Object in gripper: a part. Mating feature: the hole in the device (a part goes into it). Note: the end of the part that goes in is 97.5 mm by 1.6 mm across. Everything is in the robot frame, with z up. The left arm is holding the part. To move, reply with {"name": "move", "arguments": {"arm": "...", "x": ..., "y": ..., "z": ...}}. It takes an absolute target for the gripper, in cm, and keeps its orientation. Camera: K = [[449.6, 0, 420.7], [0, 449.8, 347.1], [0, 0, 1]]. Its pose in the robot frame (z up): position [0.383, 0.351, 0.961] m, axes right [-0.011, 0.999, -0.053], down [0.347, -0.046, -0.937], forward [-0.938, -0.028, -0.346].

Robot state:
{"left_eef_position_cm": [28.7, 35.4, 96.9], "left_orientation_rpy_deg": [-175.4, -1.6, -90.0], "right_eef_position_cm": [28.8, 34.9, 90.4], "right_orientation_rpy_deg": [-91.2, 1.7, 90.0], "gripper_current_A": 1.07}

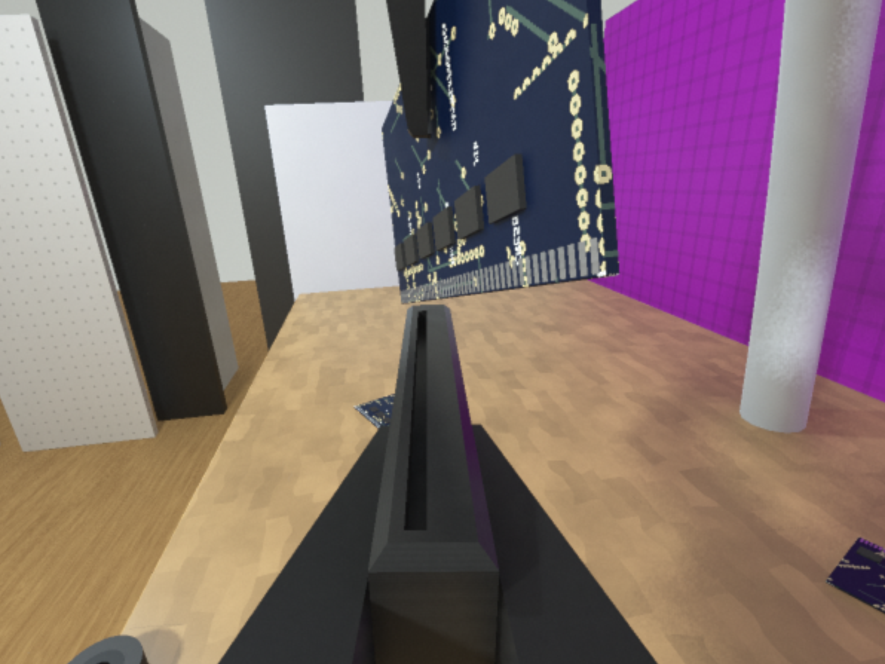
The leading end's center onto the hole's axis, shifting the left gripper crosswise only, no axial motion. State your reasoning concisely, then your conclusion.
Now at [28.7, 35.4, 96.9]
Move by [-0.3, -0.7, 0.0]
x: 28.7 - 0.3 = 28.4
y: 35.4 - 0.7 = 34.7
z: 96.9 + 0.0 = 96.9
Answer: {"name": "move", "arguments": {"arm": "left", "x": 28.4, "y": 34.7, "z": 96.9}}
